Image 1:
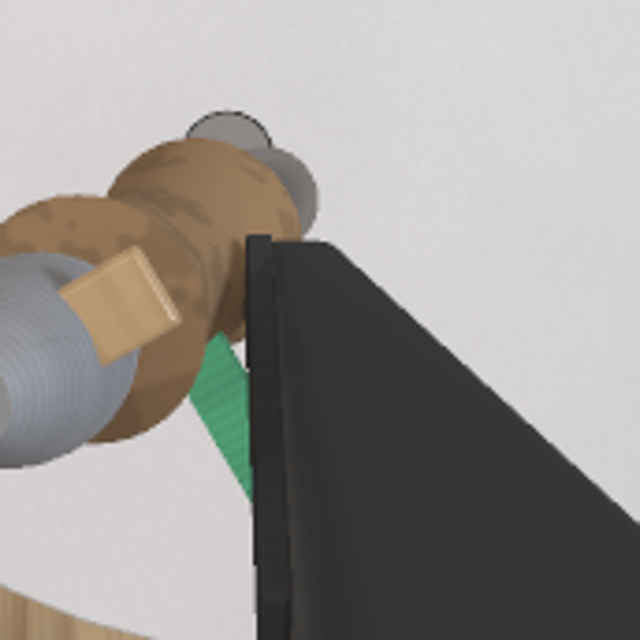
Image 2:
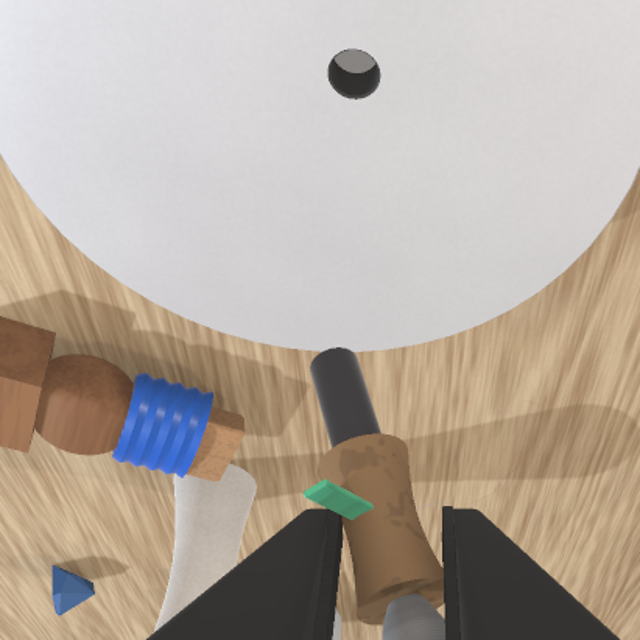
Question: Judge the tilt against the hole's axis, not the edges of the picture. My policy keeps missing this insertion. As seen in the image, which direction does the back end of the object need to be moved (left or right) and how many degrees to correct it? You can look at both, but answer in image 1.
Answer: Right, 15.8 degrees
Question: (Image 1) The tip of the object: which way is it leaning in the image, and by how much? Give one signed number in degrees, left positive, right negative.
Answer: -15.8°
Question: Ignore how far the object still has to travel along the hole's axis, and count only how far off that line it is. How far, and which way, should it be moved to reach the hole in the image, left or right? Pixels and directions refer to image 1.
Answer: 1.3 mm left
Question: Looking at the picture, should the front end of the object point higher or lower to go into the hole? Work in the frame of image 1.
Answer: higher
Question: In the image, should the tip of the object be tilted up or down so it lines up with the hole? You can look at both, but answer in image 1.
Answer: up
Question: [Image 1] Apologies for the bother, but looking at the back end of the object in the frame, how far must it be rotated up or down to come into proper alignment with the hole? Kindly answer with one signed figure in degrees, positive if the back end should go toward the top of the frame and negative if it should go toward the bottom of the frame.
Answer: -2.8°
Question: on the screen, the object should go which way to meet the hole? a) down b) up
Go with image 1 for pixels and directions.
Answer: a
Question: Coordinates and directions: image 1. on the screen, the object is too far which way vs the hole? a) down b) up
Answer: b
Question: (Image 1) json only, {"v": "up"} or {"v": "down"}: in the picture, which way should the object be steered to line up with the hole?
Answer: {"v": "down"}
